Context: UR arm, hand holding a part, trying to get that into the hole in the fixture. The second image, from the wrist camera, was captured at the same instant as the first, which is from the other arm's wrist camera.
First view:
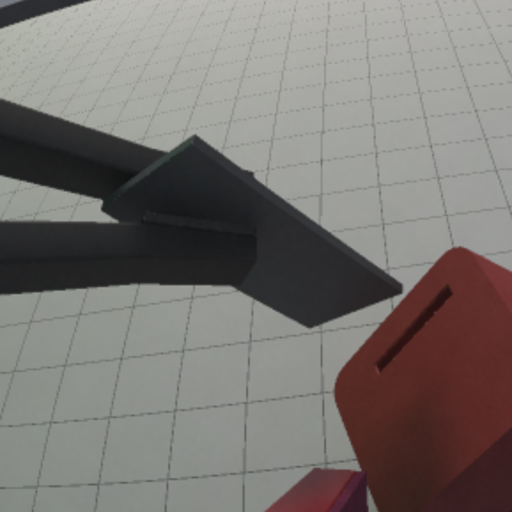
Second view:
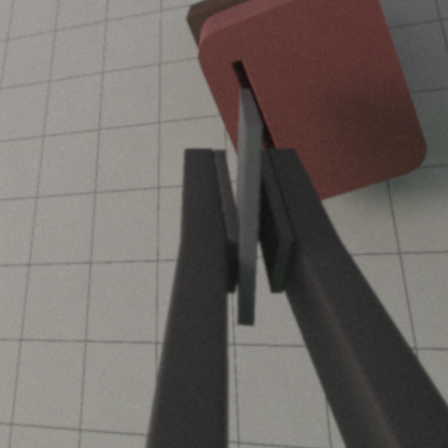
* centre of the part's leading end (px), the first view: (354, 307)
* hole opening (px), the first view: (411, 330)
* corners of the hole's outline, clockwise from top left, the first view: (447, 285), (451, 293), (378, 372), (375, 364)
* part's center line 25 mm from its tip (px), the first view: (290, 268)
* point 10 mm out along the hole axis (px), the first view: (385, 321)
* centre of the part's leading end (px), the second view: (242, 145)
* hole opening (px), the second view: (256, 109)
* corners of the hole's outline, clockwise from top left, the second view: (232, 63), (241, 60), (279, 154), (269, 157)
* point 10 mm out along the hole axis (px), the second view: (258, 120)
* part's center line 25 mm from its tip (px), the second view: (244, 164)
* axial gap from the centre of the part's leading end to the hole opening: 1.56 cm
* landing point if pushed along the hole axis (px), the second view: (240, 126)
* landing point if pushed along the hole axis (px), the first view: (396, 322)
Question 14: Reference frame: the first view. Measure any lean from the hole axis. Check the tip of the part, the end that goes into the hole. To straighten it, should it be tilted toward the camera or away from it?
Toward the camera
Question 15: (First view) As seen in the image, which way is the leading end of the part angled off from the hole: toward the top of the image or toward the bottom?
bottom
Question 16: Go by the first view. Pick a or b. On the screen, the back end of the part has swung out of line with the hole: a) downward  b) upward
b
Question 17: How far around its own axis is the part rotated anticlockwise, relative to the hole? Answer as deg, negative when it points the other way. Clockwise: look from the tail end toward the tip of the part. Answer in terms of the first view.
-23
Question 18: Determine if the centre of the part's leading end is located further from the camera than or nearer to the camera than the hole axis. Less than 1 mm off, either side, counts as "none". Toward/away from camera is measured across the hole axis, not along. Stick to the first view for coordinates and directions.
further
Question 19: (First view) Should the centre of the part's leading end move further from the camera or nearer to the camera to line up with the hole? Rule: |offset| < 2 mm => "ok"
nearer
